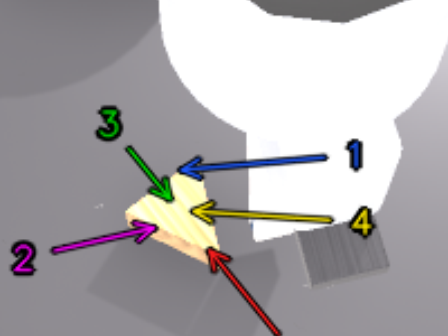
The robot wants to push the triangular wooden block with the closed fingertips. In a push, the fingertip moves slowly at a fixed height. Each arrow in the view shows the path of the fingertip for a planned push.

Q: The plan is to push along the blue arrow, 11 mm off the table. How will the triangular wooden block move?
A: It slides, and turns counterclockwise by about 40° (seen from above).

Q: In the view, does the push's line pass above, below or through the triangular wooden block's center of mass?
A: Above it

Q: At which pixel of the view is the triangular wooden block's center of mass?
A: (181, 215)

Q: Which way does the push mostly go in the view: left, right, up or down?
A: left

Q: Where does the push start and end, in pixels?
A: From (324, 157) to (181, 170)
